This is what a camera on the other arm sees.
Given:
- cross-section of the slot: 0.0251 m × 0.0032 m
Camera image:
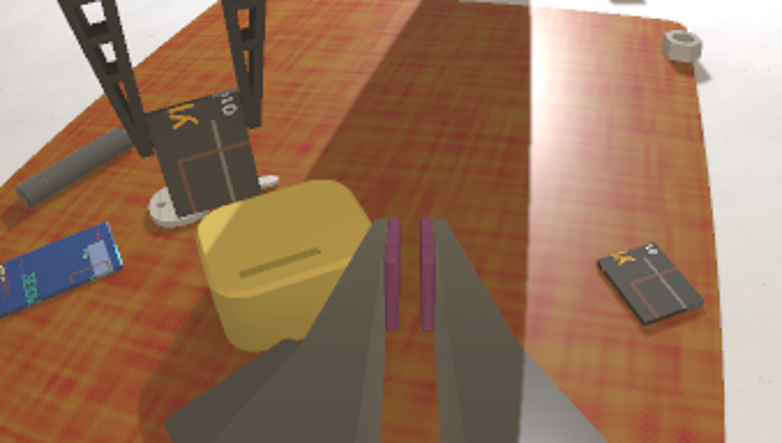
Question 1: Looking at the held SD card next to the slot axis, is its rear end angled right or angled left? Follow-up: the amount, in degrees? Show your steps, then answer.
Lower end at (219, 205)
30 mm back along its center line: (193, 108)
If it were straight, that would be at (194, 108)
The difference has a component of 1.5 px left
At about 4.02 px/mm, that's 1.5 / 4.02 = 0.4 mm
Its rear end leans asin(0.4 / 30) = 1° that way, so its lower end points right
So: Left, 1°
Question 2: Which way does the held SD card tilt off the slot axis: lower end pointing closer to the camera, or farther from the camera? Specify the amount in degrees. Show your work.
If it were straight, the held SD card would be seen about 55° from end-on
It's seen about 55° from end-on
Its rear end leans 55 - 55 = 0°
So: 0°
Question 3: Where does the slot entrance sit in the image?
(279, 262)
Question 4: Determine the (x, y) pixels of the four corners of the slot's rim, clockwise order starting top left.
(238, 271), (317, 246), (320, 253), (240, 278)
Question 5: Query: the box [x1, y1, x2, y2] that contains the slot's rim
[238, 246, 320, 278]
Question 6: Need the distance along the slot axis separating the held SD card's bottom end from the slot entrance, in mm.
27.7 mm
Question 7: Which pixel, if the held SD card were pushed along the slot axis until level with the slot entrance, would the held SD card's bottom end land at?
(240, 279)
